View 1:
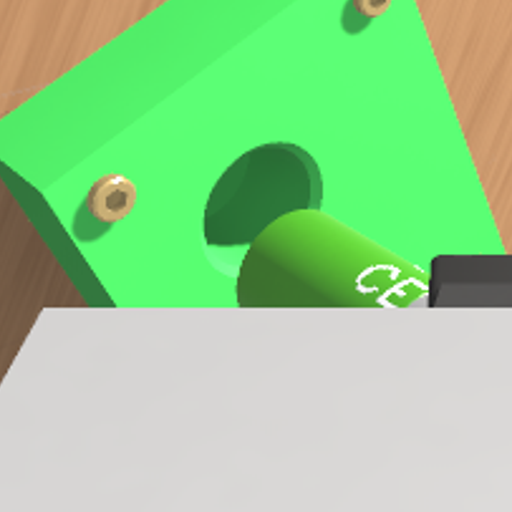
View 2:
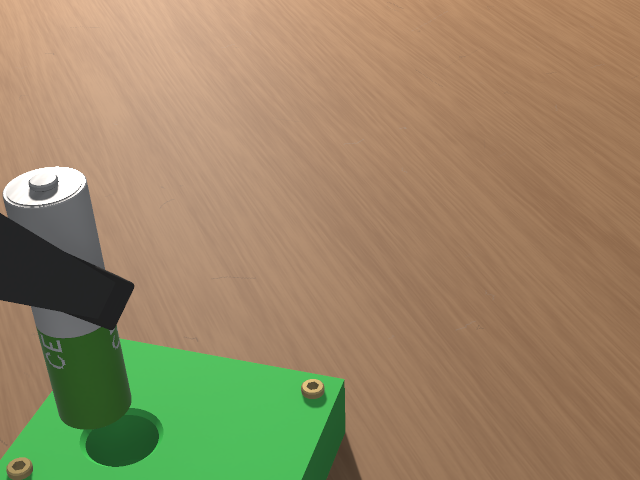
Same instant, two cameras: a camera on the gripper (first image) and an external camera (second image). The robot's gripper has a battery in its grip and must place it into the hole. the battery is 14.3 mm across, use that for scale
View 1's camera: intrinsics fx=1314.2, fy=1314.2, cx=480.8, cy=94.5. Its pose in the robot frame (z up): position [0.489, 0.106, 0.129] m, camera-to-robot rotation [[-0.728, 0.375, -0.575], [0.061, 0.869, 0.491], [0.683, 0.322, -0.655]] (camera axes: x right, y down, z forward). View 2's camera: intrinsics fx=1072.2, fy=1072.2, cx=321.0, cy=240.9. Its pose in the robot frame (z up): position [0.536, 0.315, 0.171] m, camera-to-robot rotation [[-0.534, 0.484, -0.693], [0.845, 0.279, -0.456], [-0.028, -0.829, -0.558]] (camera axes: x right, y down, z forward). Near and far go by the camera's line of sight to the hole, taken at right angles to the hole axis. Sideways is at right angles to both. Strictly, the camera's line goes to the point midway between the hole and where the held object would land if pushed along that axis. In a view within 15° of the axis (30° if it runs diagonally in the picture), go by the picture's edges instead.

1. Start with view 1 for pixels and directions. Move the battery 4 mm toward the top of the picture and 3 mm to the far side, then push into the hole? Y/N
Yes. It's already straight, so go ahead.
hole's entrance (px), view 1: (263, 210)
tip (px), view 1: (290, 269)
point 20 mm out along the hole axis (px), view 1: (371, 282)
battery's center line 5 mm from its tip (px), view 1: (318, 287)
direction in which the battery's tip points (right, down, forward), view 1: [-0.68, -0.29, 0.67]
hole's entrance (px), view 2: (121, 436)
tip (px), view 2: (95, 406)
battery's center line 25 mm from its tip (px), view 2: (71, 303)
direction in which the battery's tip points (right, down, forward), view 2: [0.06, 0.84, 0.54]
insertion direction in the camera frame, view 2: [0.03, 0.83, 0.56]
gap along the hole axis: 12 mm
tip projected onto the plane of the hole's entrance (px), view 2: (104, 450)
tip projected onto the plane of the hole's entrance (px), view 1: (228, 226)
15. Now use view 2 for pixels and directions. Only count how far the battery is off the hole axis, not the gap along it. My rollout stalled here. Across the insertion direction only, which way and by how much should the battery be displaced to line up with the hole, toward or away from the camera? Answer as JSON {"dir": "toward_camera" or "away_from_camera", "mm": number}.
{"dir": "away_from_camera", "mm": 3}
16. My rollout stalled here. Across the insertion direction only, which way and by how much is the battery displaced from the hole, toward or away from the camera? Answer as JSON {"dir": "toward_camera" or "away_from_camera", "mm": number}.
{"dir": "toward_camera", "mm": 3}
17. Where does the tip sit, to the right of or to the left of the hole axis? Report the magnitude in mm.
left, 4 mm
